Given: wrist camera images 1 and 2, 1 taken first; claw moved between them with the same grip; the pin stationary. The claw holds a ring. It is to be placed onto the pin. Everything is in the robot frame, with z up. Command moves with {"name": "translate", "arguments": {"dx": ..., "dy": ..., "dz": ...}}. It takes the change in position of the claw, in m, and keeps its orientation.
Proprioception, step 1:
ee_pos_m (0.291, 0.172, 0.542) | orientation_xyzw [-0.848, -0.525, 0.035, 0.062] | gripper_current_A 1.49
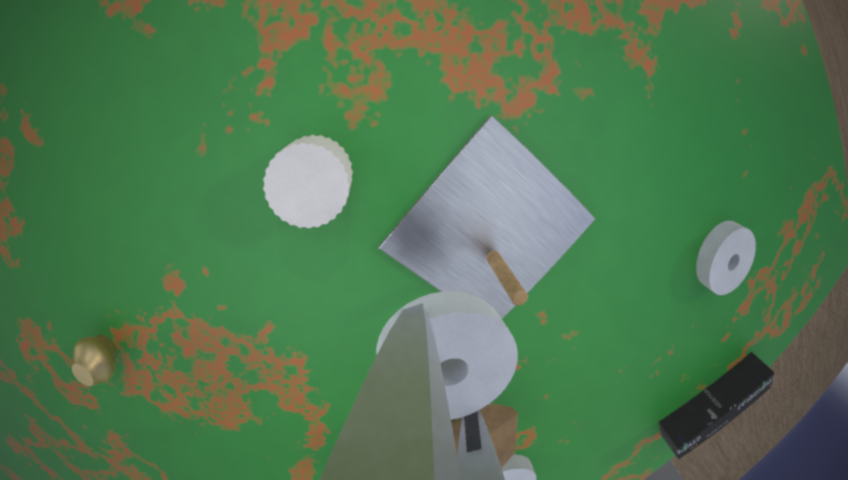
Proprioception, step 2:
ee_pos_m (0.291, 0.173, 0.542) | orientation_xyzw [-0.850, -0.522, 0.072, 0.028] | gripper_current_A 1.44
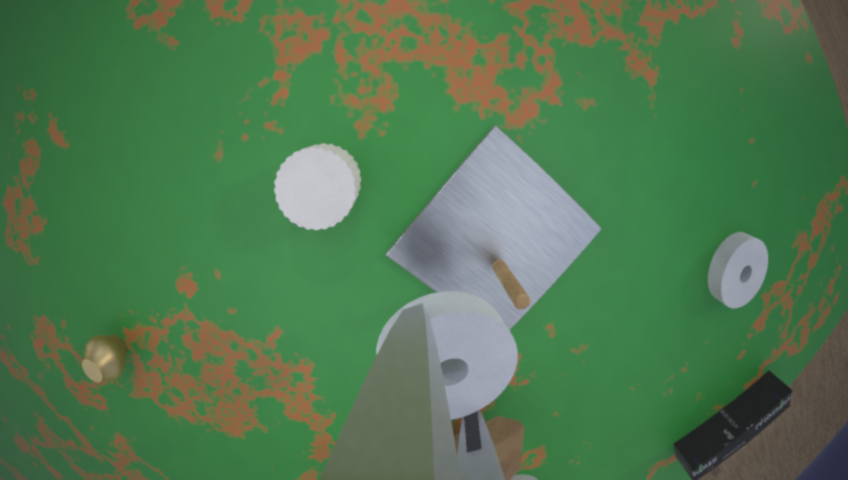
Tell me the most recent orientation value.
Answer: [-0.850, -0.522, 0.072, 0.028]
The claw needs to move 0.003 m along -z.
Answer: {"name": "translate", "arguments": {"dx": 0.000, "dy": 0.000, "dz": -0.003}}
